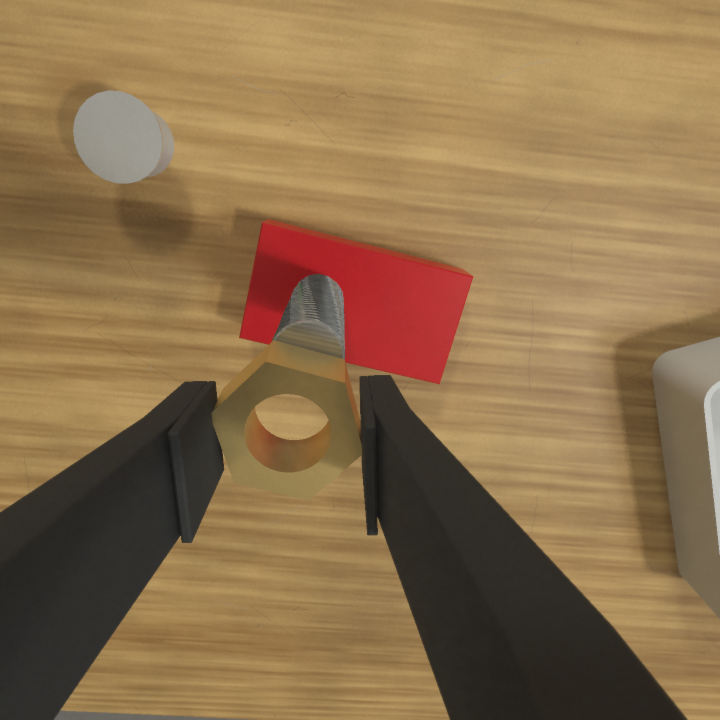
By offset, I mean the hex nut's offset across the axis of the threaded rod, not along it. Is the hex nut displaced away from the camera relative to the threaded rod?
Yes
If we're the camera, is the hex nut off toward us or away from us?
away from us
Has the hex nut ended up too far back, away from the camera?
Yes
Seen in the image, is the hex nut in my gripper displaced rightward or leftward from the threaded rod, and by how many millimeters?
Leftward, 1.0 mm
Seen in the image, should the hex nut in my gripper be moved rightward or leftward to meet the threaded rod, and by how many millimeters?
Rightward, 1.0 mm
